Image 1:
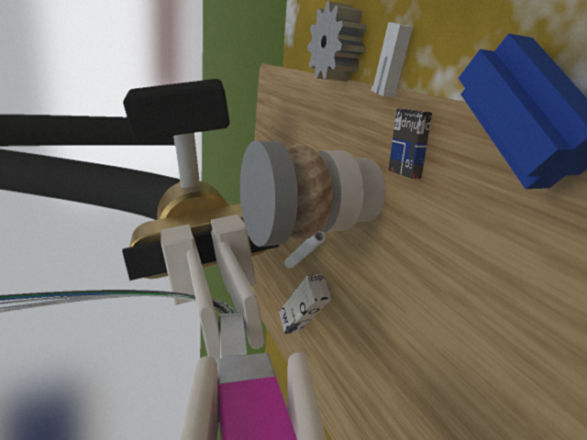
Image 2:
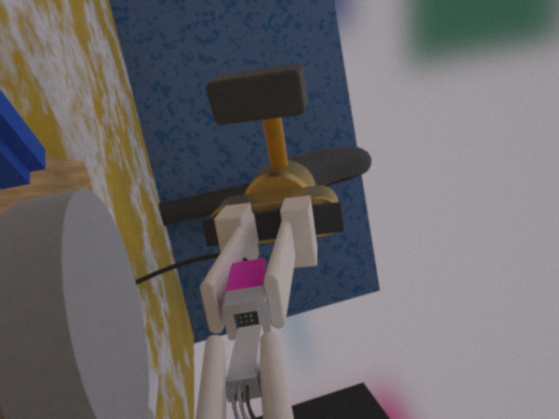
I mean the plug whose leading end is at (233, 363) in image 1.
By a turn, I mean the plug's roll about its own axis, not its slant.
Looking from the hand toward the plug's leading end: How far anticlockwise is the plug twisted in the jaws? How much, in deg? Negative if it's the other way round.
11.8
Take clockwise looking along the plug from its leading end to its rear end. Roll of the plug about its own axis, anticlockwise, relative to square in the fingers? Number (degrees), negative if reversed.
-11.8
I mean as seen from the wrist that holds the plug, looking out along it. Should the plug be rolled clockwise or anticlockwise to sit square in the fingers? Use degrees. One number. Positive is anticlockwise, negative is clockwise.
-11.8
